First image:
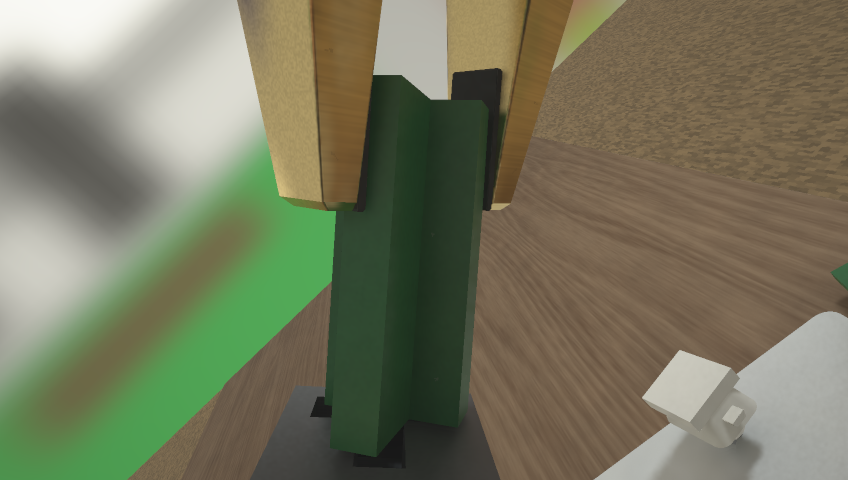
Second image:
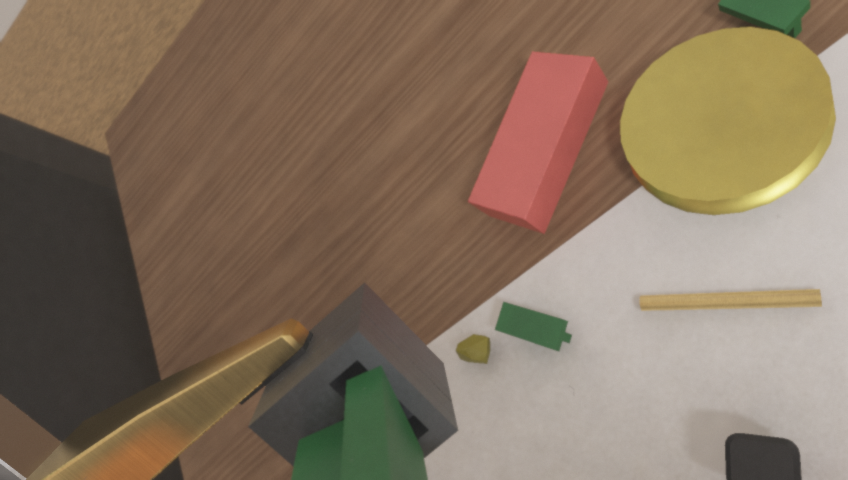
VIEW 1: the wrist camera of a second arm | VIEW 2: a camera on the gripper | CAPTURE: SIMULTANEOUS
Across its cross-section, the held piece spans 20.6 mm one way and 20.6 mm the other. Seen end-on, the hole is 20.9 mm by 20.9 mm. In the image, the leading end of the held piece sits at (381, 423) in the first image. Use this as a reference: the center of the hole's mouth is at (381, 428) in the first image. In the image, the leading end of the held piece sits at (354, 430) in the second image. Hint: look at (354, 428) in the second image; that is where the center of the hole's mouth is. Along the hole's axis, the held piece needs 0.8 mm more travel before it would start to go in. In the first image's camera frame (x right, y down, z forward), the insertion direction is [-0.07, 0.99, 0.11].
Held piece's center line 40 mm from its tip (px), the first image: (400, 136)
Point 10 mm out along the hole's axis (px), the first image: (385, 360)
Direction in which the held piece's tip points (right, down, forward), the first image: [-0.07, 1.00, 0.05]
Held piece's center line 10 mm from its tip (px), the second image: (353, 461)
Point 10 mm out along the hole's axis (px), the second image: (351, 460)
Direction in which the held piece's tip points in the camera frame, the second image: [-0.11, -0.20, 0.97]
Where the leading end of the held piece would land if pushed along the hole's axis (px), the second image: (354, 428)
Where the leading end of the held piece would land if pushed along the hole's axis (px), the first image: (381, 428)
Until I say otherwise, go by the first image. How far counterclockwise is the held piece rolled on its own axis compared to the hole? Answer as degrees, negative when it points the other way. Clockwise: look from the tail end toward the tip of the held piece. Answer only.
-18.7
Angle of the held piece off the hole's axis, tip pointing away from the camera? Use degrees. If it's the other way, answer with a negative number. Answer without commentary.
-3.2
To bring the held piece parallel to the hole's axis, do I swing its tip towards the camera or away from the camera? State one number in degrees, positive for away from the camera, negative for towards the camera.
+3.2
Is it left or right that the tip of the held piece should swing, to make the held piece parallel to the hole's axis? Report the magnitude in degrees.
Right, 0.3°
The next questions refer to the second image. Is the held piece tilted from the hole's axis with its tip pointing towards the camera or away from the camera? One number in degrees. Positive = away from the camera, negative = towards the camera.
+2.2
